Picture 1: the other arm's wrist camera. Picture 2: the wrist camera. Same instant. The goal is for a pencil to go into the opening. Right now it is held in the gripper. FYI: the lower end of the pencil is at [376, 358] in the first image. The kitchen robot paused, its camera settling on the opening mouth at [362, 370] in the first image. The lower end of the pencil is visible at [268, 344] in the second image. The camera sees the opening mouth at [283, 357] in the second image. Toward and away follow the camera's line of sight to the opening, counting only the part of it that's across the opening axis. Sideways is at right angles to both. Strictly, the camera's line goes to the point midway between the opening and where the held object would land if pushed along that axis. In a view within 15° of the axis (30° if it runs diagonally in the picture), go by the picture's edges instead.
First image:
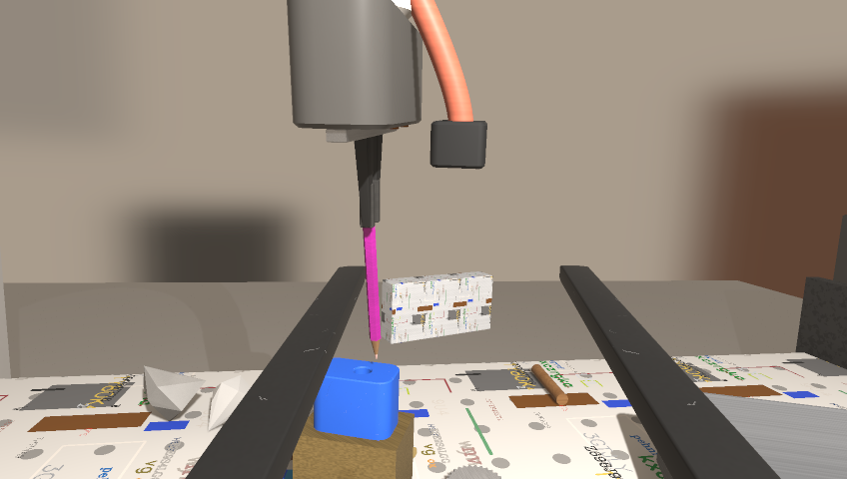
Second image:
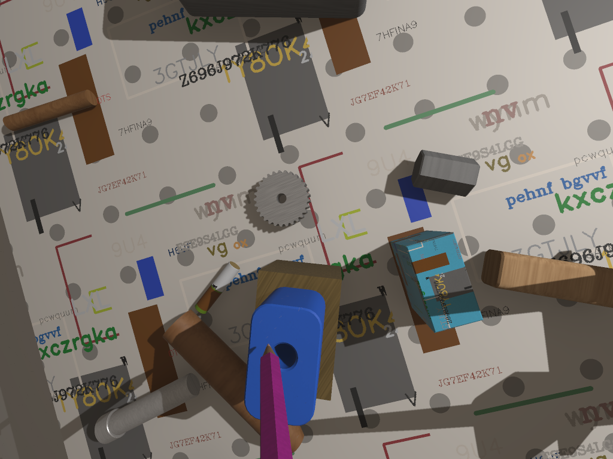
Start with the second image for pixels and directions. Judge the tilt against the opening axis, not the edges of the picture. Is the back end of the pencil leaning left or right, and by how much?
Right, 13°
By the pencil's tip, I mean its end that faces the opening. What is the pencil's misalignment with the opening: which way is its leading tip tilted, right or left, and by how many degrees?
Left, 13 degrees
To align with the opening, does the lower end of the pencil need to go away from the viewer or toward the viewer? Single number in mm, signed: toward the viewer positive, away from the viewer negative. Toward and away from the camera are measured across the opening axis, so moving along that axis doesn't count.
-4.9
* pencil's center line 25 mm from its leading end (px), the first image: [374, 326]
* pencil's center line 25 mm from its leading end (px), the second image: [270, 373]
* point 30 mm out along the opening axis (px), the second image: [268, 393]
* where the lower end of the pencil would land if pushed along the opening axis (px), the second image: [271, 338]
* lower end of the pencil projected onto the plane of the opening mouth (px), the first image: [376, 368]
